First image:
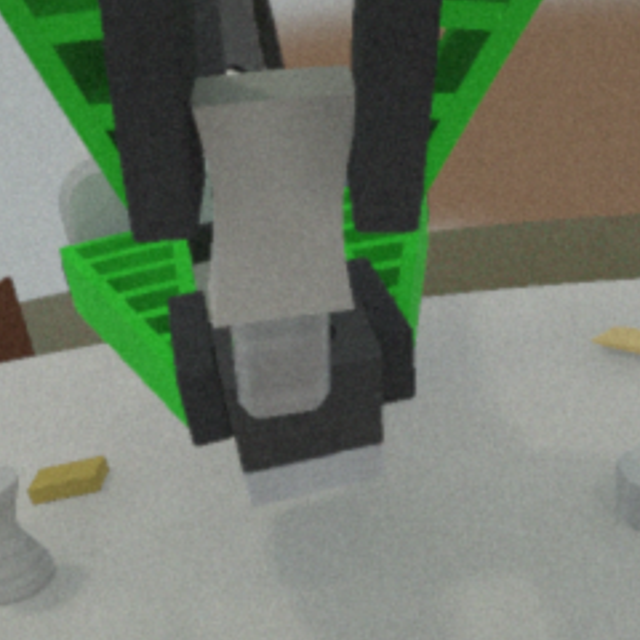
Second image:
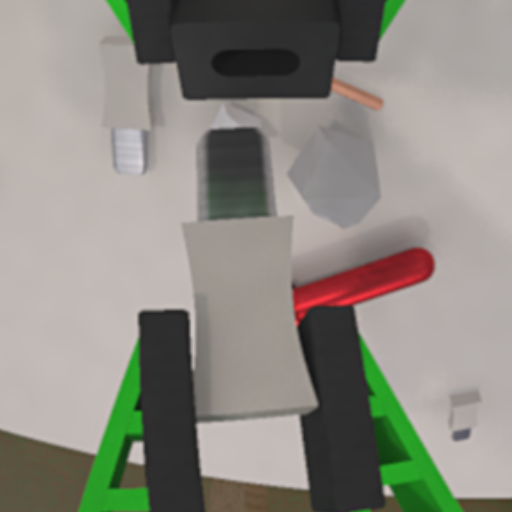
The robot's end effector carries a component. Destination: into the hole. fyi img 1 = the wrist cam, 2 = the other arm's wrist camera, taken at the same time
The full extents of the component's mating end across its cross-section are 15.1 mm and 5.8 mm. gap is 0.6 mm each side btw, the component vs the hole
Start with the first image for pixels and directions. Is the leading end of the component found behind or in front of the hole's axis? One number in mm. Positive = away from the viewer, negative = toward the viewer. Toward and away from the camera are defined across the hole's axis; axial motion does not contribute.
-18.9
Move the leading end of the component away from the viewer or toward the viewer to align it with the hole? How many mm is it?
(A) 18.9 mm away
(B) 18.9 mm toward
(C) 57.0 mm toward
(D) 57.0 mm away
A
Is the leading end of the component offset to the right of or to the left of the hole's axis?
Left
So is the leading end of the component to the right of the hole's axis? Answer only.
No
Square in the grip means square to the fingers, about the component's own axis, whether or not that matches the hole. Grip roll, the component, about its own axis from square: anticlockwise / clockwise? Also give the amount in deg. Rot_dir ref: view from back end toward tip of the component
9° anticlockwise
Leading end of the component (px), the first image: (284, 403)
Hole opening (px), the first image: (293, 337)
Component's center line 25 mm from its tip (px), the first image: (278, 283)
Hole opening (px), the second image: (255, 63)
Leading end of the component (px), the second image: (232, 134)
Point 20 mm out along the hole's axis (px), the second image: (254, 150)
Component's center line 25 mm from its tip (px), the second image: (238, 244)
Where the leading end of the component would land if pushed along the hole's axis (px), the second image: (232, 126)
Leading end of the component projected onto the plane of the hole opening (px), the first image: (285, 412)
